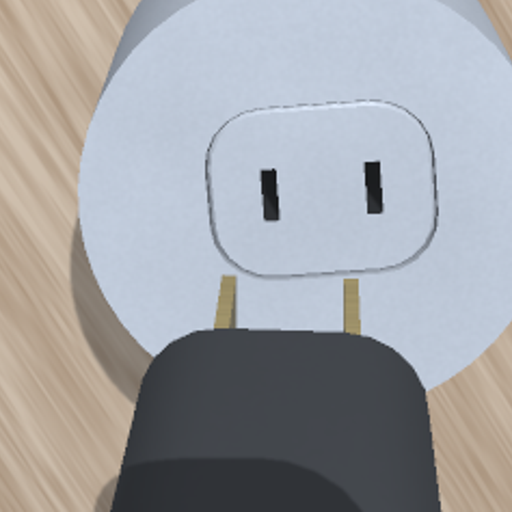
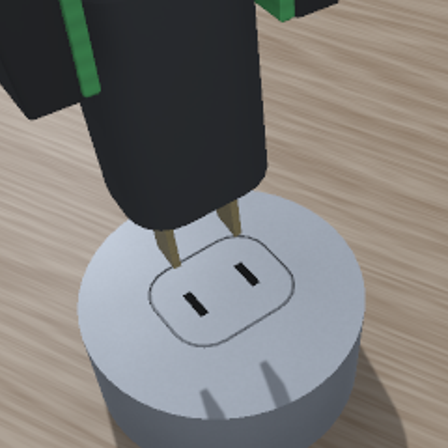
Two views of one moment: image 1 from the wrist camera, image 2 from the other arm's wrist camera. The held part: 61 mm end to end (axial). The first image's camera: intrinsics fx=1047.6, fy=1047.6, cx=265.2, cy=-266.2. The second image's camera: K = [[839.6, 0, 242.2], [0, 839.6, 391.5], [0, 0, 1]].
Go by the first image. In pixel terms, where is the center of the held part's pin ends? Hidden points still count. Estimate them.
(290, 302)

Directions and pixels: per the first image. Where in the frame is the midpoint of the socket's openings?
(321, 191)

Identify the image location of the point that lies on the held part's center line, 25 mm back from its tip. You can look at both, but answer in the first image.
(279, 504)

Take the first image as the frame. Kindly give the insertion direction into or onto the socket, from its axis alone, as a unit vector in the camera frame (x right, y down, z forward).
[0.01, -0.12, 0.99]

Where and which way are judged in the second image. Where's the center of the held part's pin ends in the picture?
(199, 241)

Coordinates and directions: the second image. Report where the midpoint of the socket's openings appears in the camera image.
(221, 288)

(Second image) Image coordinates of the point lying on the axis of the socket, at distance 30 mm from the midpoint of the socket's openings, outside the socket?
(210, 181)

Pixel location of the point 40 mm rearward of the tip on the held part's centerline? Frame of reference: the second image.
(164, 58)

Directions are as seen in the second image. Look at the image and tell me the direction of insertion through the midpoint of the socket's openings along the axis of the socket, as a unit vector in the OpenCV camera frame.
[0.04, 0.52, 0.86]

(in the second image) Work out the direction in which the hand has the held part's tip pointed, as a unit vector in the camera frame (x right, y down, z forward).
[0.08, 0.49, 0.87]

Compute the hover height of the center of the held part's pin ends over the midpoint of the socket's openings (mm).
19 mm

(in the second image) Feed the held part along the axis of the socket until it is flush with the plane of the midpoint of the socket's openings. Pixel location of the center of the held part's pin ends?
(207, 303)

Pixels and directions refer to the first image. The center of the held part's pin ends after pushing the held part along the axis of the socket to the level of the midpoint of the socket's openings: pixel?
(287, 203)

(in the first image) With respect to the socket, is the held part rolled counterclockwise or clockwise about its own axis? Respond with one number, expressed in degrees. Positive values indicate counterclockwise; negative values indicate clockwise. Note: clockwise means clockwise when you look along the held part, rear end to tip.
-4

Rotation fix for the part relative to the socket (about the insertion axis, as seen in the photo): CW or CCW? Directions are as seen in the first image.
CCW

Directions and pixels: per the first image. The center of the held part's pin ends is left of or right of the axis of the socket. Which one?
Left

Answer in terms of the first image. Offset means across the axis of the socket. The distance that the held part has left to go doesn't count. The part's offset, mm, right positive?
-4 mm

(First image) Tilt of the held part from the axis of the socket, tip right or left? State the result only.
Right

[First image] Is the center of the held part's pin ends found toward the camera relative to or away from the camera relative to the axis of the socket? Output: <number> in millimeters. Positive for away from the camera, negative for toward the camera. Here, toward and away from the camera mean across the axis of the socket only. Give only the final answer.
1

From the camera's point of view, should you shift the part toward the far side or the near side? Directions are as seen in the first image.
The near side
